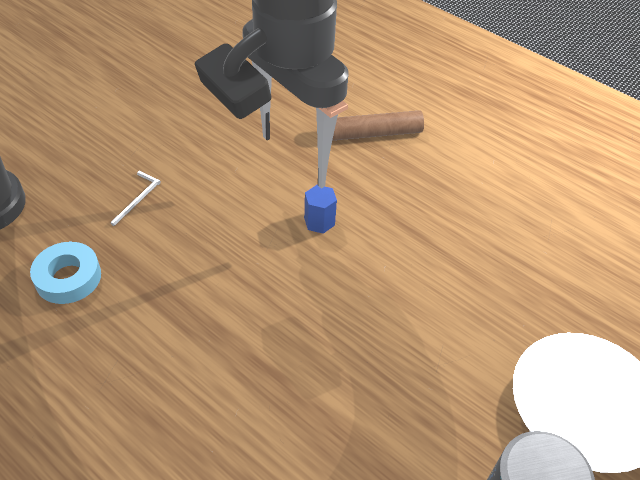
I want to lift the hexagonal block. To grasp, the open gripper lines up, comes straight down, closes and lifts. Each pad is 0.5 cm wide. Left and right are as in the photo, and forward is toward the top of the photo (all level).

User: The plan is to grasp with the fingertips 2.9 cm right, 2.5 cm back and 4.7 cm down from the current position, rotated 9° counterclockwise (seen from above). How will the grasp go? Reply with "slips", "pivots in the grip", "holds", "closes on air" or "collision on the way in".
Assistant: holds
